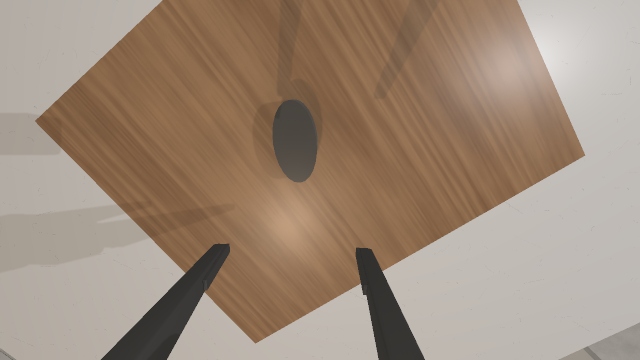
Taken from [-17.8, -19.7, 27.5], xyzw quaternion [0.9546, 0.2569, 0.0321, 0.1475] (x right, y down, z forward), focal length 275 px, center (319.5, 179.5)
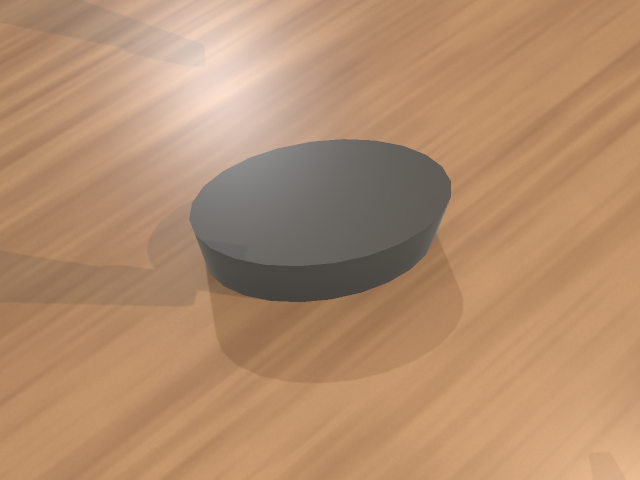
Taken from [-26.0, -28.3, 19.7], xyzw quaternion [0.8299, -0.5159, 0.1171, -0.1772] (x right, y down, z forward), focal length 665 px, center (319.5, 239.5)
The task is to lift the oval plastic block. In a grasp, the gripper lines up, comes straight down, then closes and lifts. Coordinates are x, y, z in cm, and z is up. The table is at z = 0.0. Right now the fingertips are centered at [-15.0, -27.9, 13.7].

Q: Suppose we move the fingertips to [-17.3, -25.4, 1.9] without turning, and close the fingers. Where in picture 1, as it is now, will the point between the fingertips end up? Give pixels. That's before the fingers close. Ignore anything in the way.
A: [297, 151]

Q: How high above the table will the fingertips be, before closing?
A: 1.9 cm

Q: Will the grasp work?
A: Yes.
